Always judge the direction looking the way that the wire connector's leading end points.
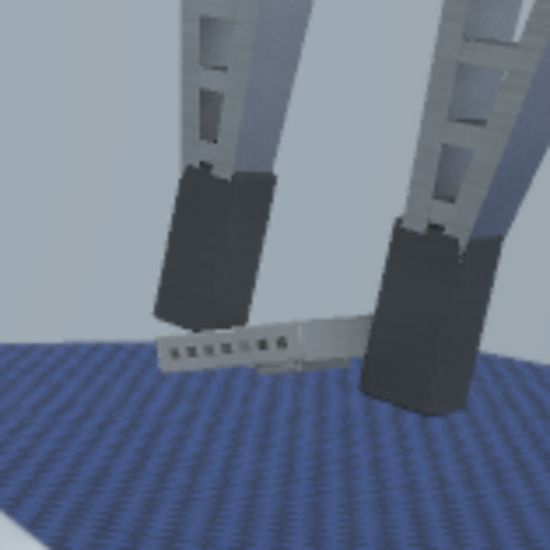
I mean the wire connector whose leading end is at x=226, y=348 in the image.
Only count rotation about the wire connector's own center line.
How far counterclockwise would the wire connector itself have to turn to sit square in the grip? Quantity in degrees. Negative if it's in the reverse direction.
+25
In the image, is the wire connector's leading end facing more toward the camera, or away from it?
toward
